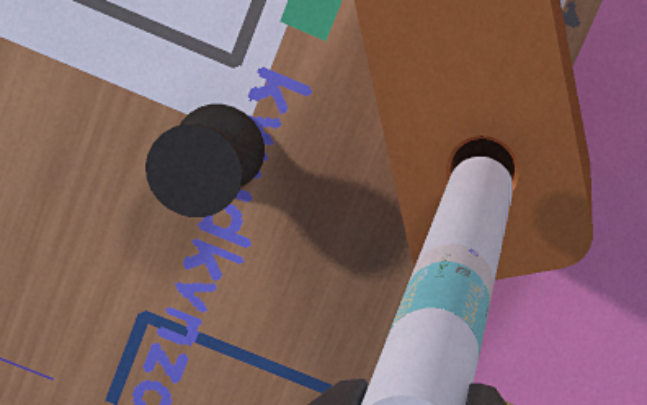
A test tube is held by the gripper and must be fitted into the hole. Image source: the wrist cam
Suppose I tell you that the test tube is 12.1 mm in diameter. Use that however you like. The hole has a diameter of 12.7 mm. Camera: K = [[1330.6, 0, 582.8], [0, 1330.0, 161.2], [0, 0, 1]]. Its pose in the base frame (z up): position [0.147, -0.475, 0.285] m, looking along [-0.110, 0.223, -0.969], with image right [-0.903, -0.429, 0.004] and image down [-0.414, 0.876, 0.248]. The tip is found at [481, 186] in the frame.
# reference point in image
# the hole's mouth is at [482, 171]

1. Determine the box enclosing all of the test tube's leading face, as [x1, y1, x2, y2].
[452, 158, 510, 214]
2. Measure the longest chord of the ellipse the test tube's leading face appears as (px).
58 px
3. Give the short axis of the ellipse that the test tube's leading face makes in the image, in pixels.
55 px
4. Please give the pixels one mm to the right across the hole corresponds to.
5.1
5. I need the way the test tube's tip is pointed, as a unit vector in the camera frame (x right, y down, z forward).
[0.01, -0.25, 0.97]
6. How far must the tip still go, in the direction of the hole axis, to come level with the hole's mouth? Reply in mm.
8.9 mm
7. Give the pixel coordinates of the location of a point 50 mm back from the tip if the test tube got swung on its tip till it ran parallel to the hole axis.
[458, 274]
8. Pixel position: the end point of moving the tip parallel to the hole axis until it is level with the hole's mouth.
[484, 174]
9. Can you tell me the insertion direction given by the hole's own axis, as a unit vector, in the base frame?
[0.00, 0.00, -1.00]
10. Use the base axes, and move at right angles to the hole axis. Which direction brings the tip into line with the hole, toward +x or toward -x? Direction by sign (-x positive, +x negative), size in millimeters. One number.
-0.6
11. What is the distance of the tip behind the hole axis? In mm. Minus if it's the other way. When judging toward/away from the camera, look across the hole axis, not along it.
+0.5
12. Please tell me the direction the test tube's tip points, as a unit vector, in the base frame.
[-0.01, -0.01, -1.00]
